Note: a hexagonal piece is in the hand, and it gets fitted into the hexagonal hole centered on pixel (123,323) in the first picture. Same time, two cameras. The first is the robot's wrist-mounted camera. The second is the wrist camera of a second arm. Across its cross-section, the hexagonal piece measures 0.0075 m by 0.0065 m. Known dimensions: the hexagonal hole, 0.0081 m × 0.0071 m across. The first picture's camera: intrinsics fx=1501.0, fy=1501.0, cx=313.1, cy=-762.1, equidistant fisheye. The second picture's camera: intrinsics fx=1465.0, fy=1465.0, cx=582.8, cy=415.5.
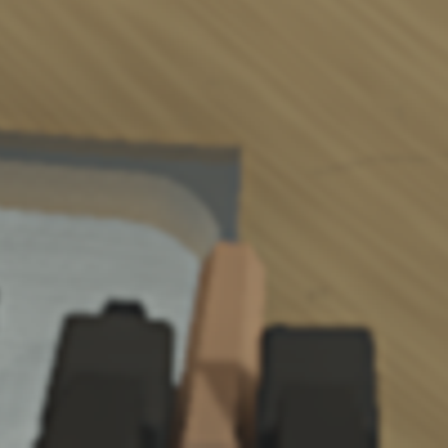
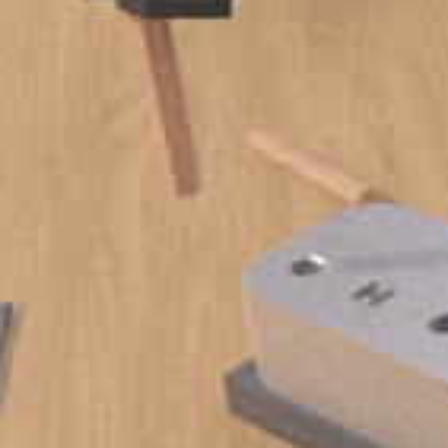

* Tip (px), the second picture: (184, 191)
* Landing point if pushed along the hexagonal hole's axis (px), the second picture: (202, 279)
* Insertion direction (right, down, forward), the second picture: [0.02, 0.80, 0.60]

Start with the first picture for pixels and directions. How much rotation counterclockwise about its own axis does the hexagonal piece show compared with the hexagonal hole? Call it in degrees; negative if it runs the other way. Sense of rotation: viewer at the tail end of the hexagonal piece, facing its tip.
0
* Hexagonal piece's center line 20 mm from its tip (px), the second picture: (166, 101)
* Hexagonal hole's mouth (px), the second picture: (305, 266)
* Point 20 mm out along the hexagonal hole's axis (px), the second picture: (293, 184)
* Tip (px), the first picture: (232, 267)

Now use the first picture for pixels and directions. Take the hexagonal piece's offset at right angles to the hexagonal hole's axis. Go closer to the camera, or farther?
Farther.

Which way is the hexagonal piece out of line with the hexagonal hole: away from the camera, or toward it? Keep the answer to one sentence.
It is out of line toward the camera.
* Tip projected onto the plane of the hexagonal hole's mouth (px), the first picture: (238, 216)
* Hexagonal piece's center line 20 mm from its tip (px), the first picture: (225, 326)
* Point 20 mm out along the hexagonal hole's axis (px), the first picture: (106, 378)
